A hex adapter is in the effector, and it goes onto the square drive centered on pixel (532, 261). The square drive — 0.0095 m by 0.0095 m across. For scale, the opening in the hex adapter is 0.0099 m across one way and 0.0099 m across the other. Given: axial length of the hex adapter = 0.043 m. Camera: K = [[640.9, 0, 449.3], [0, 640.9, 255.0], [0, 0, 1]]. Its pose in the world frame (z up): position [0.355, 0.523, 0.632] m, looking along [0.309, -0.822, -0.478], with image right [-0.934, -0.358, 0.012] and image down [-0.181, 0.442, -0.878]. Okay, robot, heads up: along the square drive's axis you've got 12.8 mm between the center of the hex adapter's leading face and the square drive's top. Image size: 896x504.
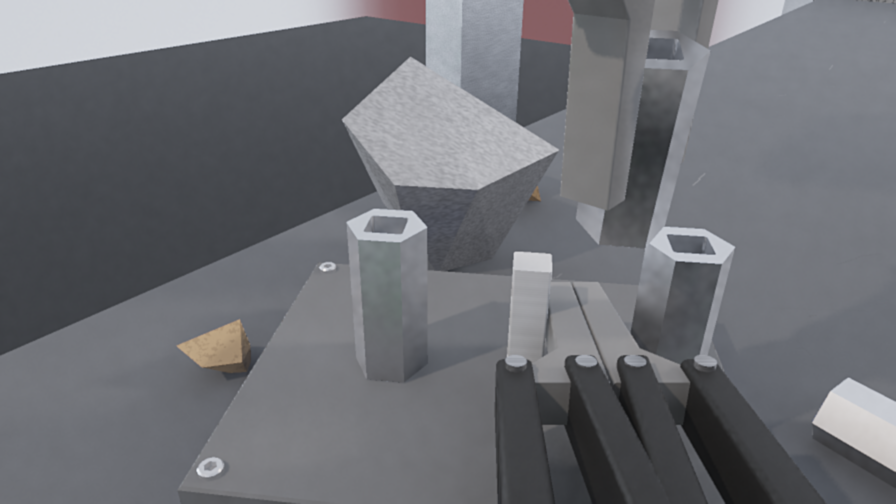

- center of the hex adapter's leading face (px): [619, 223]
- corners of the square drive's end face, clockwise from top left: [514, 251], [551, 254], [552, 272], [513, 269]
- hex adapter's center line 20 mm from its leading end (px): [634, 150]
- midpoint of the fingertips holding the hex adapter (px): [626, 177]
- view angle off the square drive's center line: 61°
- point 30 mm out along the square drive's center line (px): [542, 147]
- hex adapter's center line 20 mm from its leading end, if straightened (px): [632, 141]
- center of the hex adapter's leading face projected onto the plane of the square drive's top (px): [612, 270]
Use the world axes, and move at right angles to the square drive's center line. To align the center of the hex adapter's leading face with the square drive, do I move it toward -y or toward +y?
+y
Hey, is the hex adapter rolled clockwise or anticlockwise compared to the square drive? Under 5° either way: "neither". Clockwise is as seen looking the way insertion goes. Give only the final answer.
neither
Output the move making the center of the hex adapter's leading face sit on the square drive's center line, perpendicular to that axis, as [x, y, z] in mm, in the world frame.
[19.3, 3.4, 0.0]
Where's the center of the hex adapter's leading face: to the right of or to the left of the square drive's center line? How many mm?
19.6 mm right
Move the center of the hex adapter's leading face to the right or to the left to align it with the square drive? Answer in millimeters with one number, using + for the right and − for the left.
-19.6
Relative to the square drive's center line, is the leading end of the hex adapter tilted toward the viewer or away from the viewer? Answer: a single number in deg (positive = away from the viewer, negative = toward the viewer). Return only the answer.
13
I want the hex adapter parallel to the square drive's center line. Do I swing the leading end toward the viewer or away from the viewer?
toward
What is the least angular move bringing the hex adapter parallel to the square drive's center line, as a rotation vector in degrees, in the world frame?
[13, 3, 0]
